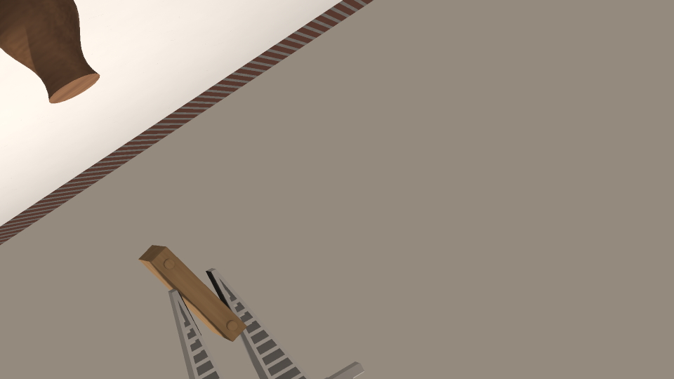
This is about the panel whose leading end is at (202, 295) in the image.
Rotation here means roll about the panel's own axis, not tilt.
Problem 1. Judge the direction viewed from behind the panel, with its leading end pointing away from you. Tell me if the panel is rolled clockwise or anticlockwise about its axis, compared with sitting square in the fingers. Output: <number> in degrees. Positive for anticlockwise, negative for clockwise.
-18
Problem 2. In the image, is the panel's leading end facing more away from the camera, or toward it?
toward
